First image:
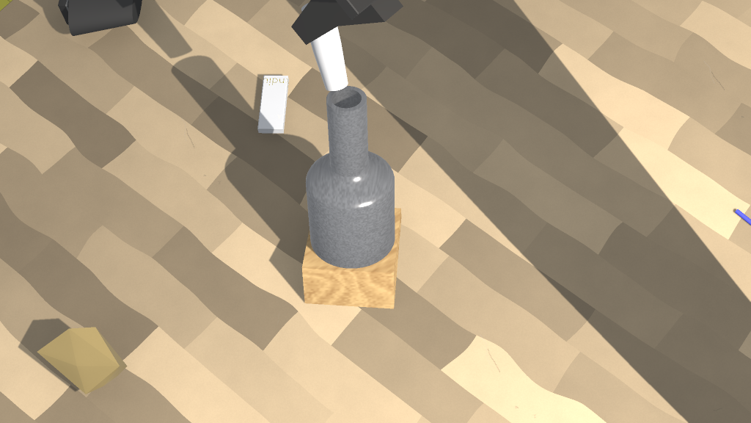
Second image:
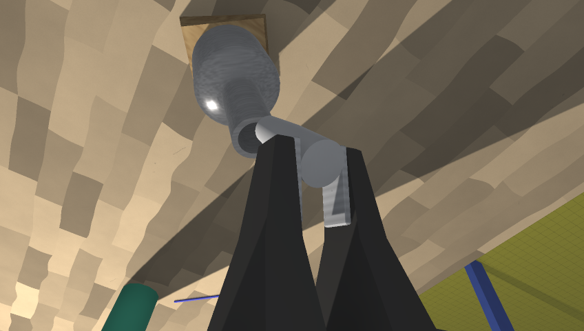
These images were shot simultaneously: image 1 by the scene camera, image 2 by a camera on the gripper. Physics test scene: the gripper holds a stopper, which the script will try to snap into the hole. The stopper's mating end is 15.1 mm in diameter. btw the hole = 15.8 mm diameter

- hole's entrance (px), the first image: (346, 98)
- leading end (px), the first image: (336, 85)
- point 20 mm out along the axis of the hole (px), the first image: (345, 67)
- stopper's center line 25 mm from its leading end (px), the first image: (325, 41)
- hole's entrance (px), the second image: (255, 138)
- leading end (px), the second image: (268, 129)
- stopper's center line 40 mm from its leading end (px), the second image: (315, 159)
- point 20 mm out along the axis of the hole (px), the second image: (264, 163)
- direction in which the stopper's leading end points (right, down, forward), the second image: [-0.44, -0.33, 0.84]
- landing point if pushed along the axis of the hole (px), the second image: (266, 125)
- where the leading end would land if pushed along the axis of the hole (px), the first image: (337, 91)
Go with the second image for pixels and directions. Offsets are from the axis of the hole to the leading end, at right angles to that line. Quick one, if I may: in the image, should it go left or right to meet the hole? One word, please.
left
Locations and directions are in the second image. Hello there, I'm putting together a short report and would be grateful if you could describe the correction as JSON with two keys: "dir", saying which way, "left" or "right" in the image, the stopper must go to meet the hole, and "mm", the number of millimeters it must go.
{"dir": "left", "mm": 6.5}
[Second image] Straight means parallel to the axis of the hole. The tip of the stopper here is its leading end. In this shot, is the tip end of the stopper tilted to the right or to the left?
It's tilted to the left.
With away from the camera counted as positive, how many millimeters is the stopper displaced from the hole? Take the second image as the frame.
-4.2 mm
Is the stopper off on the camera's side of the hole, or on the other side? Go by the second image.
the camera's side
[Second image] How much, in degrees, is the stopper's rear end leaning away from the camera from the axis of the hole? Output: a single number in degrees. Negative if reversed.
-10
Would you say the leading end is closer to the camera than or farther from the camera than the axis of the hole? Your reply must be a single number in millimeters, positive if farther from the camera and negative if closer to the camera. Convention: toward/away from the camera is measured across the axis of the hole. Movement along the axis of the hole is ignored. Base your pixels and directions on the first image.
6.2
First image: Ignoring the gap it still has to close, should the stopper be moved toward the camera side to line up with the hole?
Yes
